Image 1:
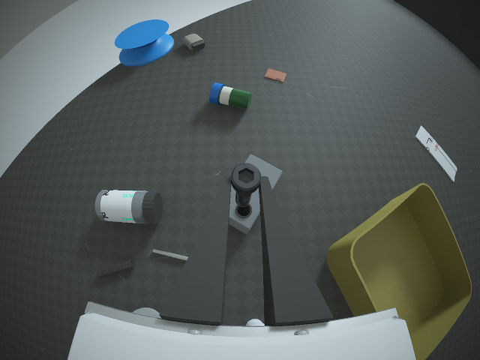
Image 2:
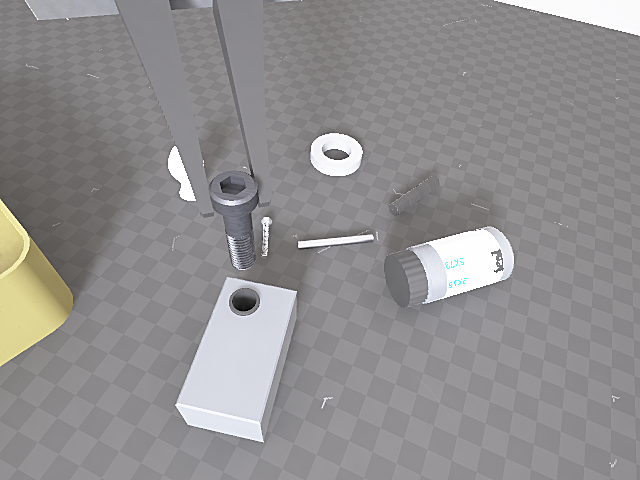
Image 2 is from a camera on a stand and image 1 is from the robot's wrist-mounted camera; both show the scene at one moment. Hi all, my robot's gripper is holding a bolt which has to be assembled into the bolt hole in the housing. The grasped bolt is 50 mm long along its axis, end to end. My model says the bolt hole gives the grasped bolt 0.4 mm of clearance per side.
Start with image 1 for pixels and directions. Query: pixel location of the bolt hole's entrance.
[243, 209]

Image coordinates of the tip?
[242, 200]

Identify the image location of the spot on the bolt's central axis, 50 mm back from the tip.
[246, 175]

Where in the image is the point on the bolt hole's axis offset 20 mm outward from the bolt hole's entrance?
[244, 203]

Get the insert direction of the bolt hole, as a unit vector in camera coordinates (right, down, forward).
[-0.03, 0.38, 0.92]

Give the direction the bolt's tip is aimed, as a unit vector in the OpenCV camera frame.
[-0.03, 0.38, 0.92]

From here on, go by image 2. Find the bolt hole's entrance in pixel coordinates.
[244, 300]

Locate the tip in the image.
[243, 260]

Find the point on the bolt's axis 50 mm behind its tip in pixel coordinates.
[233, 185]

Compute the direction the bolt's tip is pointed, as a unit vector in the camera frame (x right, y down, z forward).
[-0.06, 0.61, 0.79]

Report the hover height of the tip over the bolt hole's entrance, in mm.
34 mm

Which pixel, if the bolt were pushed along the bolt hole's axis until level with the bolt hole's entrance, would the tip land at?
[248, 297]

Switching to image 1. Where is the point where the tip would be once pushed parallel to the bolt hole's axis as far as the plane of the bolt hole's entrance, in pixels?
[241, 210]

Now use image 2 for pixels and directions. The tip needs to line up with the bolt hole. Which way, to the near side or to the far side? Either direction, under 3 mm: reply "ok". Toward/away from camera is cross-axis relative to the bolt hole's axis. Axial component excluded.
ok

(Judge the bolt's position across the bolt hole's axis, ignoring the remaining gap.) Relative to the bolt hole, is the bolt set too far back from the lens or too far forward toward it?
Too far back from the lens, 2 mm.

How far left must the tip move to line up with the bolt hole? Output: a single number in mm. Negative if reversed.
2

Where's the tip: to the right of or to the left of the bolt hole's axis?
Right

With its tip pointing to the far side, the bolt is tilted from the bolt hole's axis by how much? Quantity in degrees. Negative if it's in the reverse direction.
0

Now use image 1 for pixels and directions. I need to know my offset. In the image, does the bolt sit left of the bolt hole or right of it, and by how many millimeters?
Left of it, 2 mm

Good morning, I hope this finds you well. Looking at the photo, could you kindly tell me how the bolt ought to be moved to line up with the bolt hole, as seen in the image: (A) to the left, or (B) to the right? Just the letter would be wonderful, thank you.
B
